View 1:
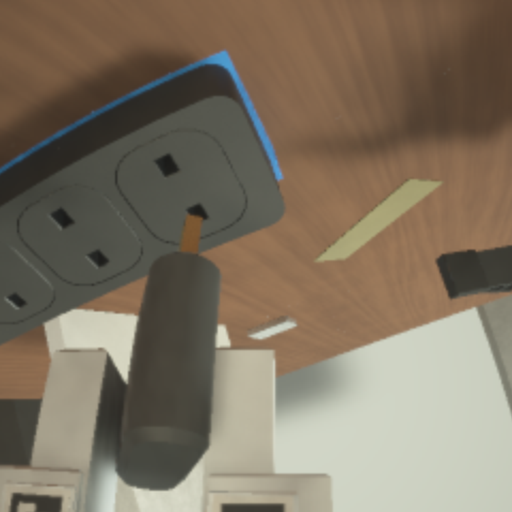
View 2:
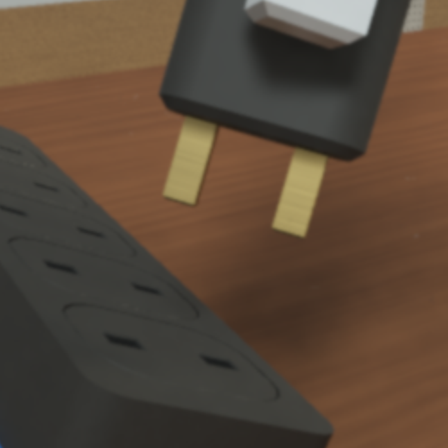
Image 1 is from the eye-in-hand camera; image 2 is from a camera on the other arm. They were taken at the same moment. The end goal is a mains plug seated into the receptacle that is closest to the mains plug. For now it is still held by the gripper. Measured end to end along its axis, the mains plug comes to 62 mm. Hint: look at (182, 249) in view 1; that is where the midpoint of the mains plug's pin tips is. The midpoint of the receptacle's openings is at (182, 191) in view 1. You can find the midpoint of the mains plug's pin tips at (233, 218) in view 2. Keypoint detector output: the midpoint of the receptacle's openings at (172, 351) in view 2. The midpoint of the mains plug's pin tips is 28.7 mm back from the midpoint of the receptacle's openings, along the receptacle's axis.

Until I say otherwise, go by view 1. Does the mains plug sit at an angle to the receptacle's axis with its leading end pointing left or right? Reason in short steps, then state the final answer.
Leading end at (182, 249)
50 mm back along its center line: (161, 420)
If it were straight, that would be at (199, 410)
The difference has a component of 40.1 px left
At about 4.54 px/mm, that's 40.1 / 4.54 = 8.8 mm
Its rear end leans asin(8.8 / 50) = 10° that way, so its leading end points right
Answer: right
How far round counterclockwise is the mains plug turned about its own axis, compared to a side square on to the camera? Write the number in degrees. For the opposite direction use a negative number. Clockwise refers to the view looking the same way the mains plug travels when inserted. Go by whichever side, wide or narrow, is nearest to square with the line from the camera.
-7
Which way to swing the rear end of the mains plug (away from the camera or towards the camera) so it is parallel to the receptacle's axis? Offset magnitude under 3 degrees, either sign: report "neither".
towards
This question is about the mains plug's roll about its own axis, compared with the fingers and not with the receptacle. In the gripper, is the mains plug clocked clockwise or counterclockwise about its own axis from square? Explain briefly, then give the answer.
Across its leading end, its midline runs from (175, 248) to (189, 251)
Square in the fingers, that would run from (175, 250) to (190, 249)
So it's rolled about 21° clockwise
Answer: clockwise
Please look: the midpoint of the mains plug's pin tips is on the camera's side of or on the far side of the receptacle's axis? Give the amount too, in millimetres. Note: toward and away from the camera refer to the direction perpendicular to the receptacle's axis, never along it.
camera's side, 1.3 mm
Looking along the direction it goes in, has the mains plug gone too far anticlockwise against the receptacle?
No
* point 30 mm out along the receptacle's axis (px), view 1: (188, 255)
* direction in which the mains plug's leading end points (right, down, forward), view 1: [0.00, -0.89, 0.45]
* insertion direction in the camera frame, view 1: [-0.18, -0.85, 0.50]
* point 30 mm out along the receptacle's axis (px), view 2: (230, 211)
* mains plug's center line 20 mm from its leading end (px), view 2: (263, 118)
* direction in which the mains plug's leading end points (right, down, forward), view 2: [-0.28, 0.96, 0.05]
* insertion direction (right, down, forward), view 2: [-0.38, 0.90, 0.21]
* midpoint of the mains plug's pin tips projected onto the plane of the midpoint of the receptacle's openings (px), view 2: (178, 351)
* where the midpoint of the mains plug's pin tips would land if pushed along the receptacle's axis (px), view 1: (177, 188)
